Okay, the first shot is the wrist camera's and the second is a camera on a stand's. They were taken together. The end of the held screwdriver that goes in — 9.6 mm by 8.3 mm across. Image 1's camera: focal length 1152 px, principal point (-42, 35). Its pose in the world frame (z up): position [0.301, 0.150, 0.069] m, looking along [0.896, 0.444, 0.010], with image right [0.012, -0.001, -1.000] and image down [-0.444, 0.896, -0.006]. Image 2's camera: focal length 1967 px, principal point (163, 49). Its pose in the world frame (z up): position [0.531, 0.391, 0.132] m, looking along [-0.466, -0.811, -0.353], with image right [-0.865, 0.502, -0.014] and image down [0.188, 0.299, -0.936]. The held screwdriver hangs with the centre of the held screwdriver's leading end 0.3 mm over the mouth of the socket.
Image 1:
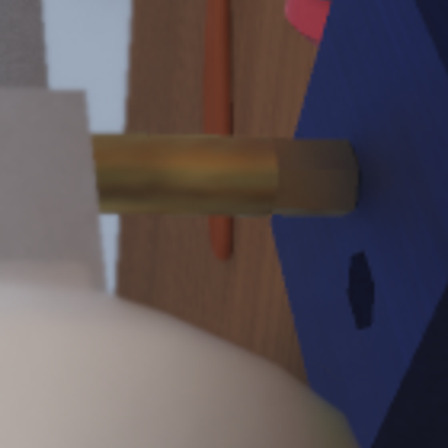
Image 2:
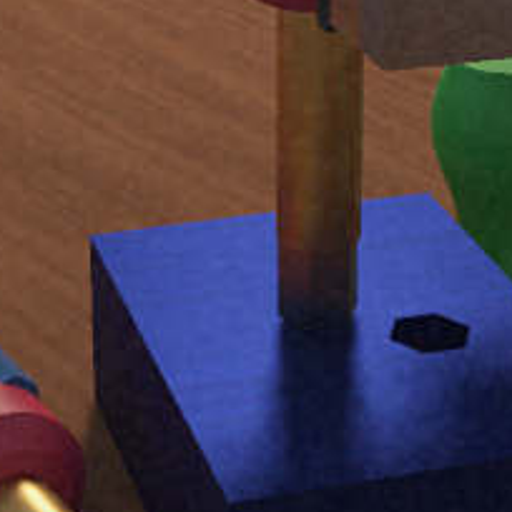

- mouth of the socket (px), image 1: (360, 290)
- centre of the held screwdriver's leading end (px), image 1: (349, 178)
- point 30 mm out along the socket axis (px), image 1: (102, 288)
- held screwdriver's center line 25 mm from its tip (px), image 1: (140, 173)
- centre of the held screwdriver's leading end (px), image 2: (317, 314)
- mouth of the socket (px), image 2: (429, 333)
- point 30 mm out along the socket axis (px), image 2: (439, 86)
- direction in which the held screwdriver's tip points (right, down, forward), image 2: [0.02, 0.95, 0.32]
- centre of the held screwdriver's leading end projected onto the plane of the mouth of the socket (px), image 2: (317, 316)
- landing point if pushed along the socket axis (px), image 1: (352, 178)
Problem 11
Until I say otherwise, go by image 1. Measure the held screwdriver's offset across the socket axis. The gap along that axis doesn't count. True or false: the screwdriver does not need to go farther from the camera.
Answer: True
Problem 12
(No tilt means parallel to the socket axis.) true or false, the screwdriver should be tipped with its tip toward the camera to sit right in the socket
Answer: true
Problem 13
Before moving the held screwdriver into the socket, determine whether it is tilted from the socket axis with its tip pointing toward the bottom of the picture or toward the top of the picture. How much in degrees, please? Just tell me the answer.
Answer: down, 1°
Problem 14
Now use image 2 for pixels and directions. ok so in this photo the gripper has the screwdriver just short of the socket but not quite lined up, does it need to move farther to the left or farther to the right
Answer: farther to the right
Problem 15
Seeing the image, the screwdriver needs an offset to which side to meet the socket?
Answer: The right
